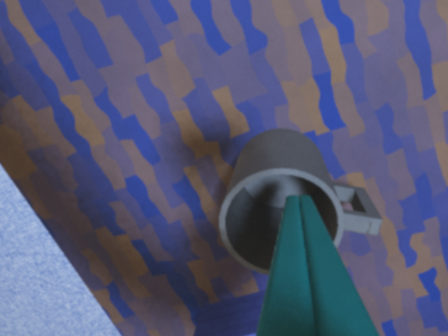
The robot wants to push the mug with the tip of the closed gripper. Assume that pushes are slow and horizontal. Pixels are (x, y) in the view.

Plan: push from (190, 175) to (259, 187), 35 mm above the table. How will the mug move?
It slides along with almost no turn.
